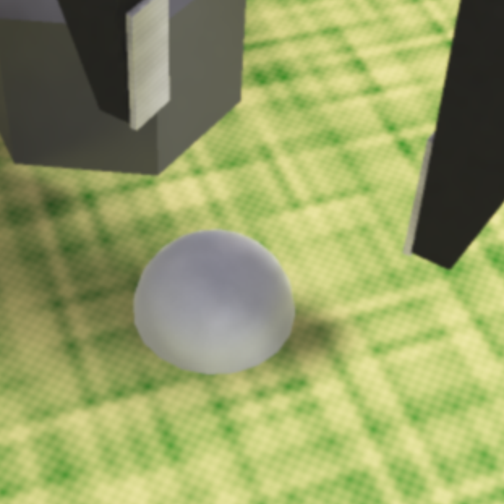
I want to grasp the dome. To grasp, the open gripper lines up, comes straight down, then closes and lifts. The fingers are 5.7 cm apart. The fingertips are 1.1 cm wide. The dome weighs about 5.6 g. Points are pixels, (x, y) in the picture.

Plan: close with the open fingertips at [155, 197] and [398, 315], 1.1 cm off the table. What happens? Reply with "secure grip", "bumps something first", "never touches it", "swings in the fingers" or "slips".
slips
